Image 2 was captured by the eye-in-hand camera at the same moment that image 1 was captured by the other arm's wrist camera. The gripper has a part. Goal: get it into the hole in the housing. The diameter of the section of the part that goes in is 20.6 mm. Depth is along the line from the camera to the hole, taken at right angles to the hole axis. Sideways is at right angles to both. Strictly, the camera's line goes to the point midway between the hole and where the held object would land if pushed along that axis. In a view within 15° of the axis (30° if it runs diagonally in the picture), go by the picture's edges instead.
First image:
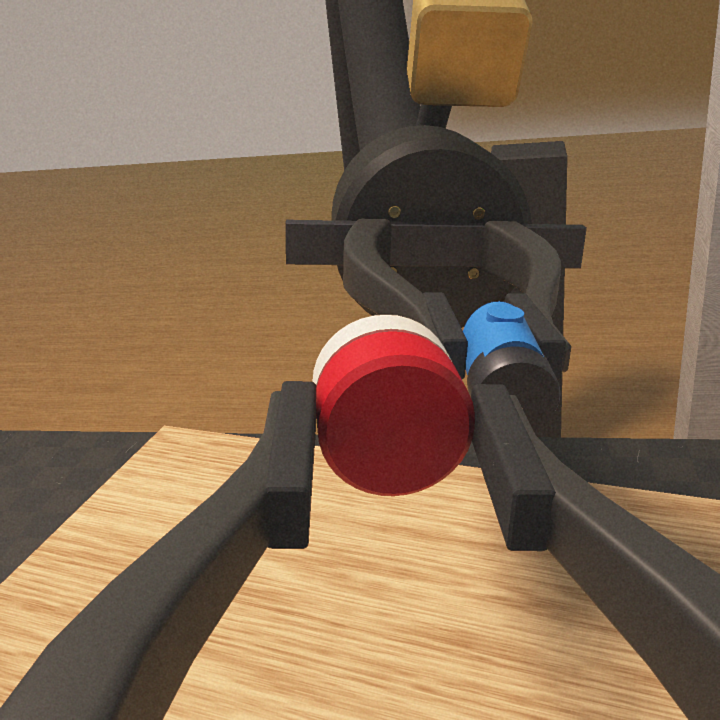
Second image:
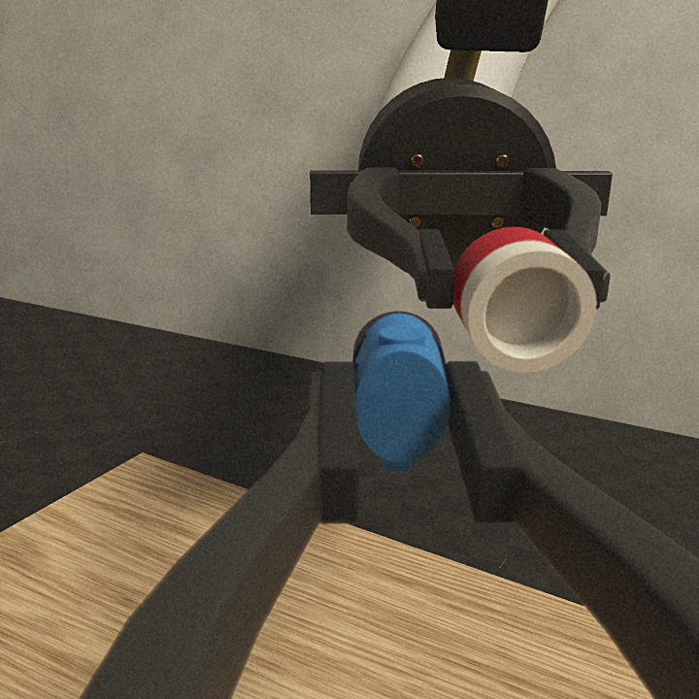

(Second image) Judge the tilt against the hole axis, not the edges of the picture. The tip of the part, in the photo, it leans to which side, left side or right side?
right

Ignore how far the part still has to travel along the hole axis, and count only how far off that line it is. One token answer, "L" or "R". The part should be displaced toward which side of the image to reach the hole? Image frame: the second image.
R

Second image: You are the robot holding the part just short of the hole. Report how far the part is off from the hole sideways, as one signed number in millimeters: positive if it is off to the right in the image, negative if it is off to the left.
-31.9 mm

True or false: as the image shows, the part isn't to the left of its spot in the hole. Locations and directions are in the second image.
False

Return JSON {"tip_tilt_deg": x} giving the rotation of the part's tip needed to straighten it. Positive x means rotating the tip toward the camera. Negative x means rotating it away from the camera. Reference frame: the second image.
{"tip_tilt_deg": 6}
